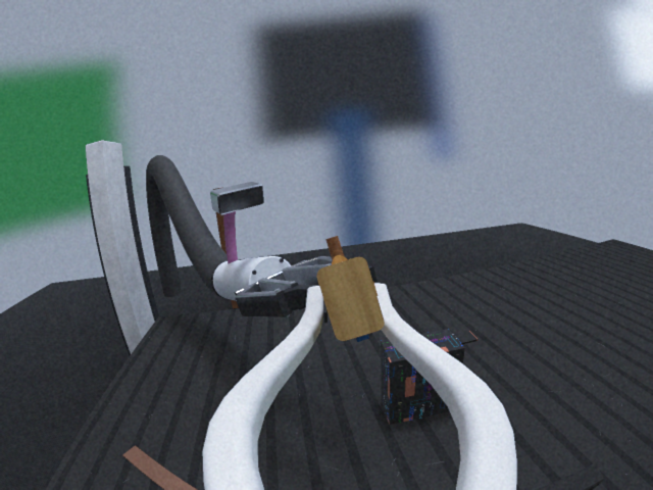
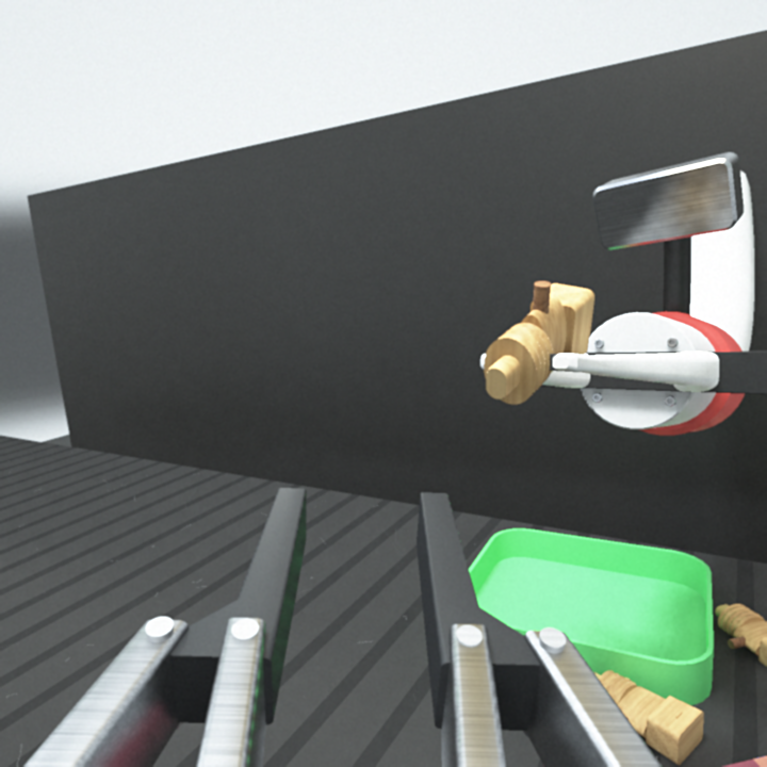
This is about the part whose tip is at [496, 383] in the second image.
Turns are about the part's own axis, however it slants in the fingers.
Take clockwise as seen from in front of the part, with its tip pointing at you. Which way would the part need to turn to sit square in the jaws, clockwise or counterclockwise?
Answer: counterclockwise
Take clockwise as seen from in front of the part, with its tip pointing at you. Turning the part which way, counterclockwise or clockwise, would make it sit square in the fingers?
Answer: counterclockwise
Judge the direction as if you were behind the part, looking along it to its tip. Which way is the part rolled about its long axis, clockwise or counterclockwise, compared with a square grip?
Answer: counterclockwise
